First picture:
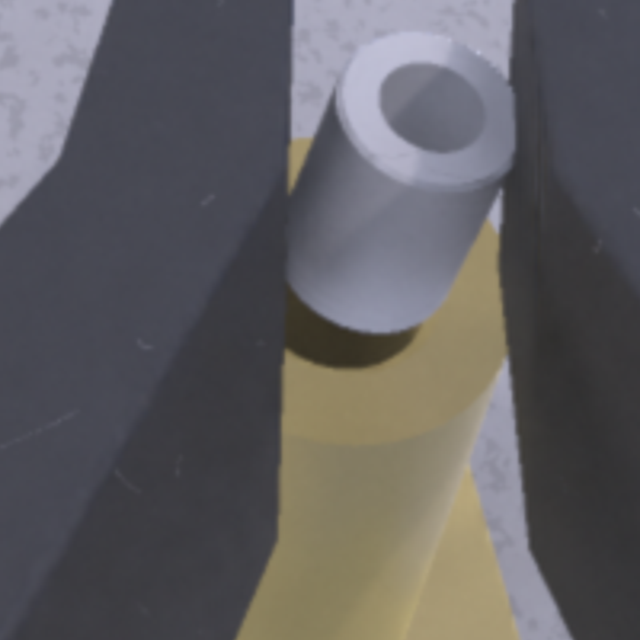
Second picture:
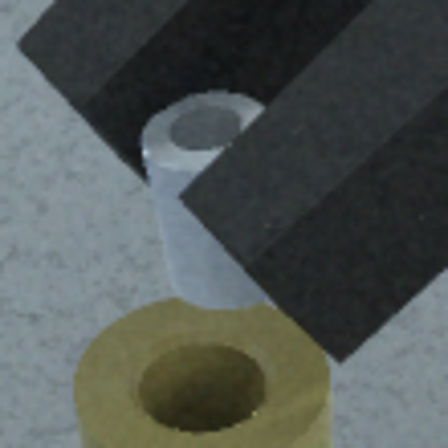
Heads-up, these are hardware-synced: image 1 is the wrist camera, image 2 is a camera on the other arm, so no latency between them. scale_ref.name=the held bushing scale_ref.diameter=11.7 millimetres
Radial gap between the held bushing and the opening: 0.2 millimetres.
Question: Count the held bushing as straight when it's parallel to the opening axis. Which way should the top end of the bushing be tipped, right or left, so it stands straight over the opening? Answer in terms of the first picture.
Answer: It should be tipped left.

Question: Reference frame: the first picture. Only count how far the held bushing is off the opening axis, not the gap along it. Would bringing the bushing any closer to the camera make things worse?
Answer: Yes

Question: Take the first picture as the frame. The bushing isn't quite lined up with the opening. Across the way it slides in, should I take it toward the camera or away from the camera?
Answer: away

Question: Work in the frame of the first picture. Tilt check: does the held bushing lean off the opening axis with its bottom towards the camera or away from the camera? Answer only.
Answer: Towards

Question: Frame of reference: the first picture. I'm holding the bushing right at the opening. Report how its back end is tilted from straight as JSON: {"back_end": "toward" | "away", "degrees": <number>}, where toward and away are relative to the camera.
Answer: {"back_end": "away", "degrees": 4}

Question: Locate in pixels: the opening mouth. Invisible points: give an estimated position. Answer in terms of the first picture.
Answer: (342, 284)

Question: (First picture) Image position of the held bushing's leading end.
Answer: (365, 252)

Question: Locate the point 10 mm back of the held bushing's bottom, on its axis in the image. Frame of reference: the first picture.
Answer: (406, 163)

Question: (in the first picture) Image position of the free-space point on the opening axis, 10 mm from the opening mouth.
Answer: (362, 205)

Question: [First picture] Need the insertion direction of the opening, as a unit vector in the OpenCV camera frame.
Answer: [-0.11, 0.65, 0.75]

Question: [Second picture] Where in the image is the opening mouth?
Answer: (201, 380)

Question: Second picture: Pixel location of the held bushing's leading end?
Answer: (233, 268)

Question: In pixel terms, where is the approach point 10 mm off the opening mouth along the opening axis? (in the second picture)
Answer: (195, 302)

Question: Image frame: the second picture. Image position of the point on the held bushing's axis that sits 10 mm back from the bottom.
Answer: (216, 182)

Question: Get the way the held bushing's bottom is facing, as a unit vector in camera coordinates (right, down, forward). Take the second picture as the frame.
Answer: [0.09, 0.74, 0.67]

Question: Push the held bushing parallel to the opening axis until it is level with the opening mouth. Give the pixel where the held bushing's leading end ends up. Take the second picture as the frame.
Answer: (239, 358)

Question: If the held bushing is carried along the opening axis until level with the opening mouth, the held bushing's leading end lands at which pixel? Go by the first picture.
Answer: (340, 342)

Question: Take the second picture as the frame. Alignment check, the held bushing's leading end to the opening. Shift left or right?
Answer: Left

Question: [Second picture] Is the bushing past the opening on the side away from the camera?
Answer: Yes

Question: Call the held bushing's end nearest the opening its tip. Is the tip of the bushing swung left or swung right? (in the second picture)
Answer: It's swung right.
